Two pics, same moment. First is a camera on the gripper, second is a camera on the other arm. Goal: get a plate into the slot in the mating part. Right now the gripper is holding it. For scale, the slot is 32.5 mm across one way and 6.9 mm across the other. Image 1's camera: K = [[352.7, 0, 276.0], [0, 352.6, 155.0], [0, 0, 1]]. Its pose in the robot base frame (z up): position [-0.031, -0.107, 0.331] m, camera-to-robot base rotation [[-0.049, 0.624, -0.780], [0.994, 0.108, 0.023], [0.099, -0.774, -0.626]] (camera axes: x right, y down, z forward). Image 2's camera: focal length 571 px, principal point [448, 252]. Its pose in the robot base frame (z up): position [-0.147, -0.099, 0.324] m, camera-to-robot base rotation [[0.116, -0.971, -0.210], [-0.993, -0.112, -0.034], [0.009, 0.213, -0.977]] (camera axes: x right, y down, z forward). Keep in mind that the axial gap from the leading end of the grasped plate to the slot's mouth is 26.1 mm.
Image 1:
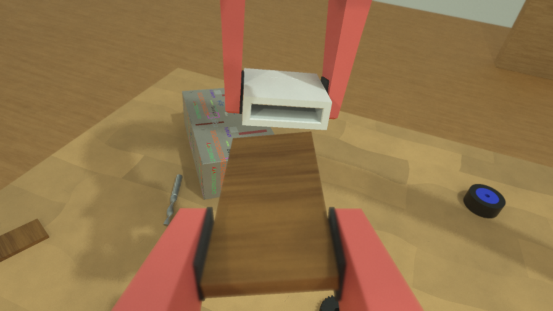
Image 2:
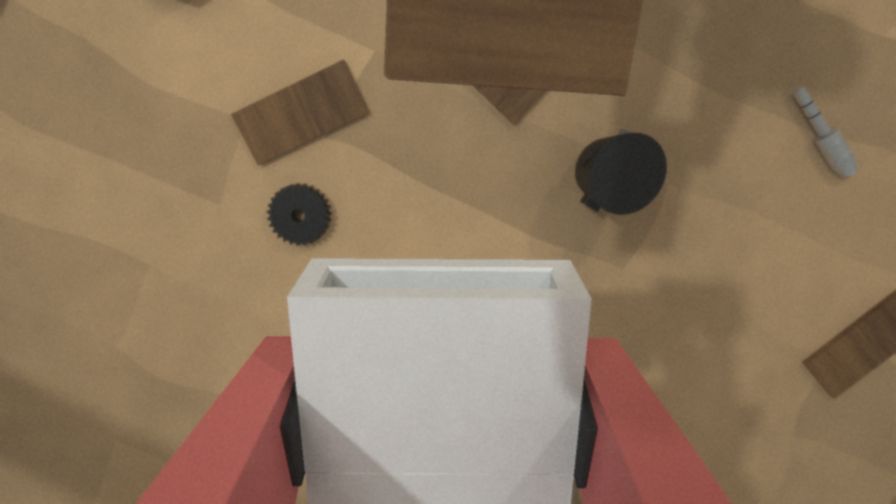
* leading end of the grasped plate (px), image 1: [272, 139]
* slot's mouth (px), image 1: [286, 113]
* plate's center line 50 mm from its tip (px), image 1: [270, 229]
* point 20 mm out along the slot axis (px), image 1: [291, 134]
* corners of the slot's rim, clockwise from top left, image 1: [251, 104], [323, 109], [320, 122], [250, 118]
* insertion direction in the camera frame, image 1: [-0.08, -0.52, 0.85]
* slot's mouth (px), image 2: [440, 277]
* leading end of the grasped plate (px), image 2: [506, 86]
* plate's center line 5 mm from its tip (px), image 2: [511, 44]
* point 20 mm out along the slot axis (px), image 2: [440, 134]
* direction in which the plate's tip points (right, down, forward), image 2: [-0.08, 0.94, 0.34]
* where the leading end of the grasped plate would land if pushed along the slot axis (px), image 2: [498, 278]
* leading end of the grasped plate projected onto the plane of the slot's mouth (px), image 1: [268, 112]
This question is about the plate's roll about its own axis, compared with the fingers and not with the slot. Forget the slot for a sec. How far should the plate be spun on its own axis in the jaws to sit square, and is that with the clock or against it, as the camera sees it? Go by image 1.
6 degrees with the clock
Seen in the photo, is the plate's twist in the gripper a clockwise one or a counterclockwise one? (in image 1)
It's a counterclockwise twist.
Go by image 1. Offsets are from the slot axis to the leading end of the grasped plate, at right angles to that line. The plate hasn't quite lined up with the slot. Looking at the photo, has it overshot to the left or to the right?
It has overshot to the left.
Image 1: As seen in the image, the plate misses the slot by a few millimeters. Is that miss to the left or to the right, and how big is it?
To the left, 7.9 mm
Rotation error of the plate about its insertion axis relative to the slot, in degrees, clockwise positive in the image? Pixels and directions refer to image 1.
-11
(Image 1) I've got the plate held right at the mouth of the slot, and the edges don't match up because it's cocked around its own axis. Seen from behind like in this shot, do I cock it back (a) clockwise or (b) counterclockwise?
a
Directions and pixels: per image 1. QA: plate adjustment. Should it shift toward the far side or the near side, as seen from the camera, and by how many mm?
Far side, 2.6 mm
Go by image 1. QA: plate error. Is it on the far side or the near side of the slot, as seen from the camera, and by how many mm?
Near side, 2.6 mm
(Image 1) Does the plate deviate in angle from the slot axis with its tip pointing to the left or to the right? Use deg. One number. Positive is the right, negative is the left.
4
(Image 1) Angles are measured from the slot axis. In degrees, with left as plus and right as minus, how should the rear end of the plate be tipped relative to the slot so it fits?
-4°
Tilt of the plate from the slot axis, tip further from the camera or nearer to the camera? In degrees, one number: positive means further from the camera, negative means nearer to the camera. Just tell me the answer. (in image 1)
1
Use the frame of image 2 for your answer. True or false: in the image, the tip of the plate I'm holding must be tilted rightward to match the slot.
True
